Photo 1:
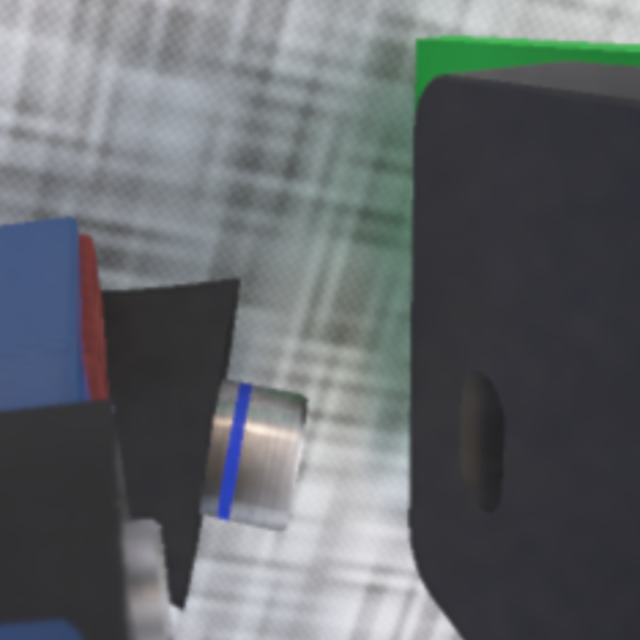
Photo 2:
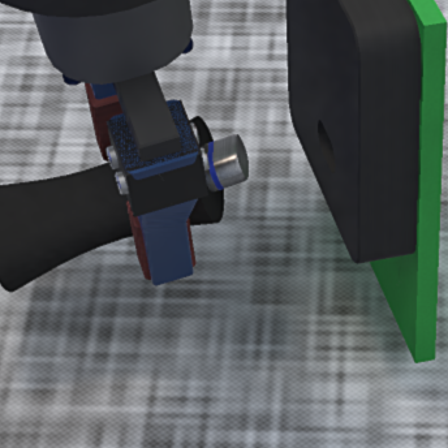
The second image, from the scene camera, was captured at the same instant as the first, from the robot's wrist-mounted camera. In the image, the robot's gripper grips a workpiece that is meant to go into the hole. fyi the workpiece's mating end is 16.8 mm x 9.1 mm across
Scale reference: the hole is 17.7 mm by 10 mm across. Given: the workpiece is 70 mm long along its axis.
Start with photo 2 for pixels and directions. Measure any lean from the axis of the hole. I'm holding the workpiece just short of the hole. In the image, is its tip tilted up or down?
Up

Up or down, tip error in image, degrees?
Up 9°

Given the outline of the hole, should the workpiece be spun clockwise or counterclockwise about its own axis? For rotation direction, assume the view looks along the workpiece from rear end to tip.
Clockwise

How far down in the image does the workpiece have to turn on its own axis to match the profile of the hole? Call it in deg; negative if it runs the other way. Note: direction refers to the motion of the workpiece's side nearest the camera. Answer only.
+8

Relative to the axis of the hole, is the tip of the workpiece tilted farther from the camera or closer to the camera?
Closer

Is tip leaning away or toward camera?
toward

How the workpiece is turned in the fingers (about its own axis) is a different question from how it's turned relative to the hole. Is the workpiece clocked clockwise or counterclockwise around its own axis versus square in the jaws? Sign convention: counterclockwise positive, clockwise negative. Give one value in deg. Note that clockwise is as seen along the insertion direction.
+25
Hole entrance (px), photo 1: [481, 441]
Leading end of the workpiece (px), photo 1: [296, 464]
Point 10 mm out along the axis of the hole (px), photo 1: [400, 451]
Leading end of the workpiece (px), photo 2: [242, 156]
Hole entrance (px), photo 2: [326, 146]
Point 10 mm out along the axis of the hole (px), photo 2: [290, 152]
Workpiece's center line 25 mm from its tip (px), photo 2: [156, 186]
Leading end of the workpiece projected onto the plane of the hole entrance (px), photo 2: [325, 142]
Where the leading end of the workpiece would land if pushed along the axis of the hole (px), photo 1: [485, 440]
